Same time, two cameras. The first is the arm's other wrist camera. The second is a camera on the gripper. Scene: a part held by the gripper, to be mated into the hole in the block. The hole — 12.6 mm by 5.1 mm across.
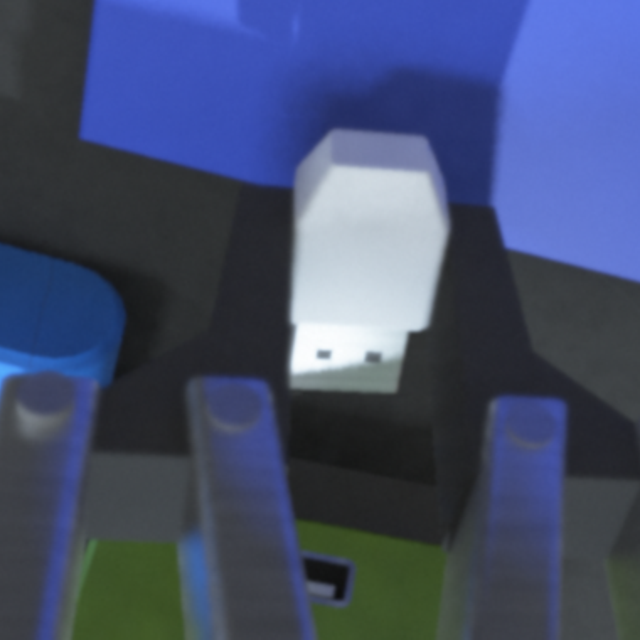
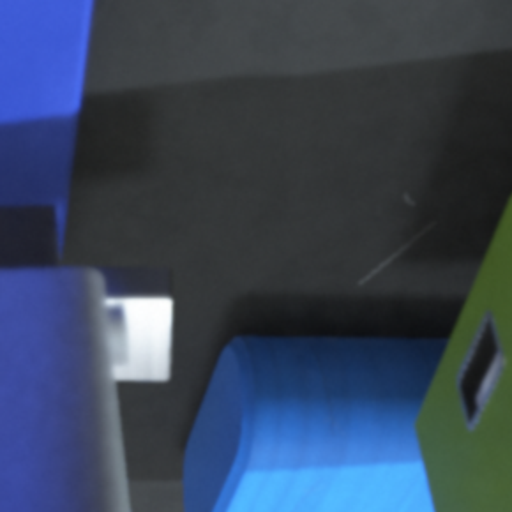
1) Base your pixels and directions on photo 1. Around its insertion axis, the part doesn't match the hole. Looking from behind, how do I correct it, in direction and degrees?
Clockwise by 10°

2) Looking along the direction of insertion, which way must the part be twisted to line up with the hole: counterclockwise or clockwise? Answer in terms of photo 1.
clockwise

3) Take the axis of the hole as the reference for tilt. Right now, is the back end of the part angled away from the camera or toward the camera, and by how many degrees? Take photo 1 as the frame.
Away from the camera, 5 degrees

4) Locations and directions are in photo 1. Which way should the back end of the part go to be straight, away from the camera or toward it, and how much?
Toward the camera, 5 degrees.

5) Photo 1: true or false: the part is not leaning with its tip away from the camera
true

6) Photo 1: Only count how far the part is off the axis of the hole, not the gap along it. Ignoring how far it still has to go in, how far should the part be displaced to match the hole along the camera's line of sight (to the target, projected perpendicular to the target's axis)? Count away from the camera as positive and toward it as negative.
-6.9 mm

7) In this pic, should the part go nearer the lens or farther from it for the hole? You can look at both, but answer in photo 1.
Nearer

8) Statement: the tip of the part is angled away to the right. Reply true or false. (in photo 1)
true

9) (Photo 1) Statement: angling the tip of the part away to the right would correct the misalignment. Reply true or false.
false

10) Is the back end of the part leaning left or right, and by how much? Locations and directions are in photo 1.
Left, 3°
